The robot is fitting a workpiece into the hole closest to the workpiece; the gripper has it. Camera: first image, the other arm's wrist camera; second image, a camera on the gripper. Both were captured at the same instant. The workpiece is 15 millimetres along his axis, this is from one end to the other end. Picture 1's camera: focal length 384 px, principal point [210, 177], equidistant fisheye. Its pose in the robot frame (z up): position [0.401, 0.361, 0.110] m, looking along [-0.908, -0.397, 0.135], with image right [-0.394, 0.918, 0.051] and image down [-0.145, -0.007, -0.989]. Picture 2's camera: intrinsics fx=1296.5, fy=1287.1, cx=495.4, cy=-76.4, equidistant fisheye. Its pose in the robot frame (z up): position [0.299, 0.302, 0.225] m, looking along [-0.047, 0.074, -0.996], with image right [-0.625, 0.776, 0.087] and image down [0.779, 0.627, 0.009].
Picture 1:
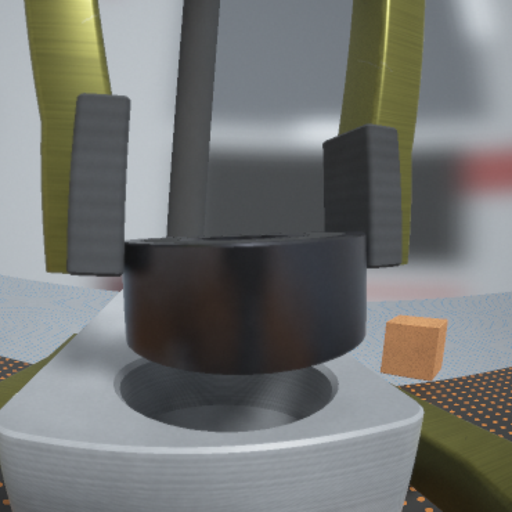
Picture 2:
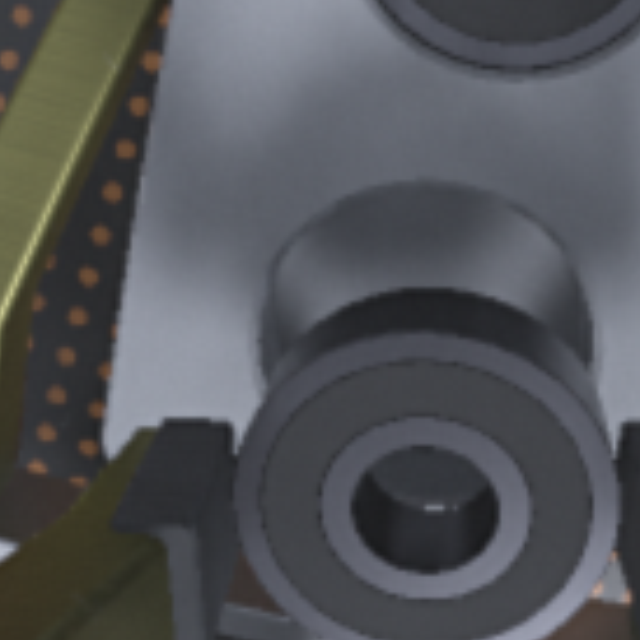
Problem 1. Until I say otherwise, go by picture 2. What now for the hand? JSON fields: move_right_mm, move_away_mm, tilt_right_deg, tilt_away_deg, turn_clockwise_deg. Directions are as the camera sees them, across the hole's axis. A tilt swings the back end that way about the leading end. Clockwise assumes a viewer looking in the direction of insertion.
{"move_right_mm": -0.9, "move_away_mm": -7.9, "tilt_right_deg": 2, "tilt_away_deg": 0, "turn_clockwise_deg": 0}
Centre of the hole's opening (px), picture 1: [226, 378]
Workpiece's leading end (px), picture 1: [245, 330]
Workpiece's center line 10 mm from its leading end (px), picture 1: [244, 270]
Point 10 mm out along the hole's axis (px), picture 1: [226, 328]
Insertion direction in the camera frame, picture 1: [-0.01, 0.99, -0.13]
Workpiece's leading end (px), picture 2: [431, 451]
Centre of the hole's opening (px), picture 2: [425, 350]
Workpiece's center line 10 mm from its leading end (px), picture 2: [427, 489]
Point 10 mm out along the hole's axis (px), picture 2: [424, 380]
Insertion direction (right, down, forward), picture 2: [-0.04, 0.00, 1.00]
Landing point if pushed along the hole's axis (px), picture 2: [432, 413]
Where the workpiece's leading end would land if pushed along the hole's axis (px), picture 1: [244, 394]
